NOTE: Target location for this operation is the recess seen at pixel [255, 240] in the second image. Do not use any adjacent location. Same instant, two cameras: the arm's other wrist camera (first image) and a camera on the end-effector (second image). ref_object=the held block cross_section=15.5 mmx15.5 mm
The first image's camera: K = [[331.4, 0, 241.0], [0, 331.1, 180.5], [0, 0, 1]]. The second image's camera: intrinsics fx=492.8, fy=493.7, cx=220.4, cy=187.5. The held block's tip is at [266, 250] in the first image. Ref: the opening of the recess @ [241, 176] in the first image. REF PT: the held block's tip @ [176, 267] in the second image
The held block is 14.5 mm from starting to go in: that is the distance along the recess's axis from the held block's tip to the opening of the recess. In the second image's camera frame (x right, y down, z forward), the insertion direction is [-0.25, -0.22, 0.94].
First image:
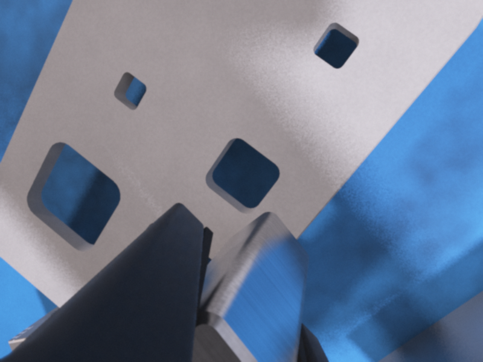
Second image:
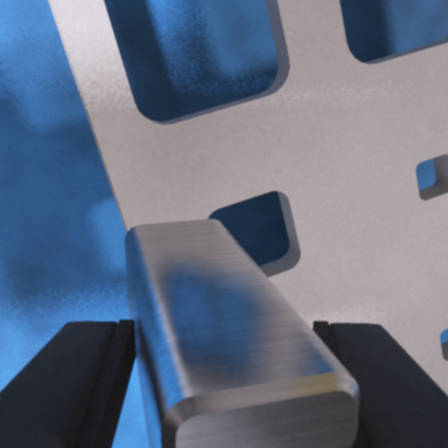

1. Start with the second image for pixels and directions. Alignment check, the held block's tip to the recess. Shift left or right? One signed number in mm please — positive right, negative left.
17.7
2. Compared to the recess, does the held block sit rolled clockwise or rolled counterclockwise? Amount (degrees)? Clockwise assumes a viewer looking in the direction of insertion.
Clockwise, 14 deg
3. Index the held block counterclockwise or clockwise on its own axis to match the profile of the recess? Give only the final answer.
Counterclockwise
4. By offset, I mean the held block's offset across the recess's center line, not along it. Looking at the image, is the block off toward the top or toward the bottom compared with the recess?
It's off toward the top of the image.
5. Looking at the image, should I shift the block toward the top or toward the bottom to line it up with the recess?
Shift it toward the bottom of the image.
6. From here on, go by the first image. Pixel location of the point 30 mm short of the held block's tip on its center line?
[232, 327]
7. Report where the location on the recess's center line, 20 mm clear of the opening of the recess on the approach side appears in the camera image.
[219, 191]
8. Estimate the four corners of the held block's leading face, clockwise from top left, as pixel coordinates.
[227, 244], [270, 211], [307, 258], [262, 287]
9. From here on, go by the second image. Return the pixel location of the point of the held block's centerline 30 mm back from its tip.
[225, 381]
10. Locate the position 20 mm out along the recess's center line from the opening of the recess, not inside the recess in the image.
[295, 282]
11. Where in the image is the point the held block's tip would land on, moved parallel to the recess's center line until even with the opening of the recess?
[163, 237]
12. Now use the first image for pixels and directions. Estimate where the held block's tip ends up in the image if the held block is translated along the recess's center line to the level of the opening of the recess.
[275, 230]
